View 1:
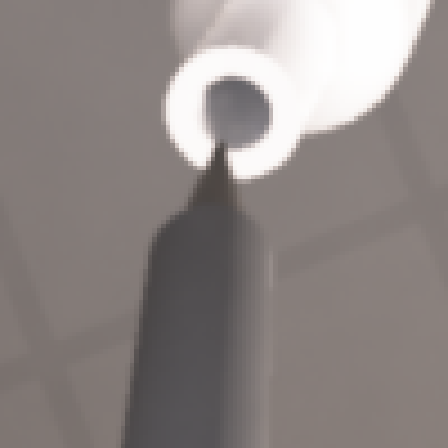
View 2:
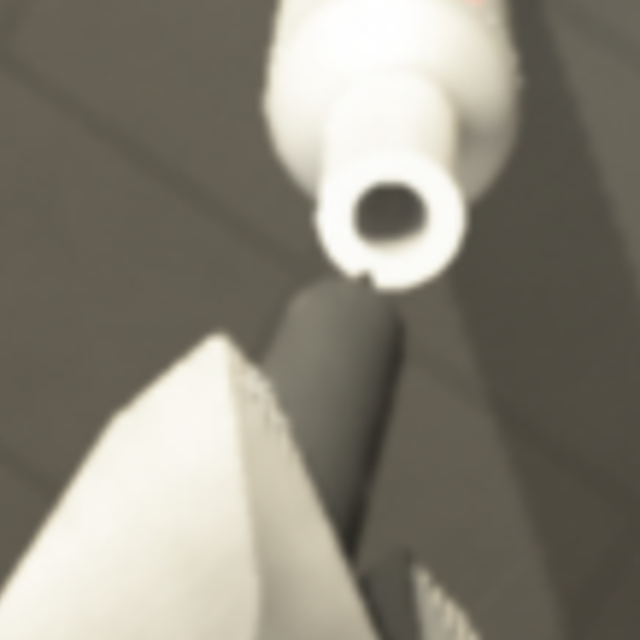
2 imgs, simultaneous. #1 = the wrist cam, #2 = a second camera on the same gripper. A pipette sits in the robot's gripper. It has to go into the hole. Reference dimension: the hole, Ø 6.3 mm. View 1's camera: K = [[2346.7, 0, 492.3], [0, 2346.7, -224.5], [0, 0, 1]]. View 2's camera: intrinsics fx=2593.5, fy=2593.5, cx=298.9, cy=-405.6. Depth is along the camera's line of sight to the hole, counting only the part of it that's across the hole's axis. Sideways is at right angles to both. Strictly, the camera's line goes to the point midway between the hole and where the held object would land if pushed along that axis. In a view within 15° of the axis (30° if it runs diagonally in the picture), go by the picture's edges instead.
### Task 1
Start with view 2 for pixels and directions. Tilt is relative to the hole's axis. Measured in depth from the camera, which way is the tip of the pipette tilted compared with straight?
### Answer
Away from the camera
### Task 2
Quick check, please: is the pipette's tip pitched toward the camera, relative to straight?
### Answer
No
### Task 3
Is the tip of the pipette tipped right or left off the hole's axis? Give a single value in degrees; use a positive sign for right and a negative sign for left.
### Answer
4
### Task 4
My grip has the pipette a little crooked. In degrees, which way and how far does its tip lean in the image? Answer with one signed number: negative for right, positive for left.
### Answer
-4°
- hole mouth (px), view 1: [234, 112]
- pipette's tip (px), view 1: [220, 148]
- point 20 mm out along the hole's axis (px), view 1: [178, 207]
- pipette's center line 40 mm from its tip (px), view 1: [196, 430]
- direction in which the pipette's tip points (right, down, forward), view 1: [-0.08, -0.24, 0.97]
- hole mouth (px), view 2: [390, 218]
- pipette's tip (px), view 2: [366, 274]
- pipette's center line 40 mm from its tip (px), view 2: [309, 440]
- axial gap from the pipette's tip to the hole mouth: 11 mm
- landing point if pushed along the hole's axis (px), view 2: [369, 215]
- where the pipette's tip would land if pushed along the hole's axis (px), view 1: [248, 99]
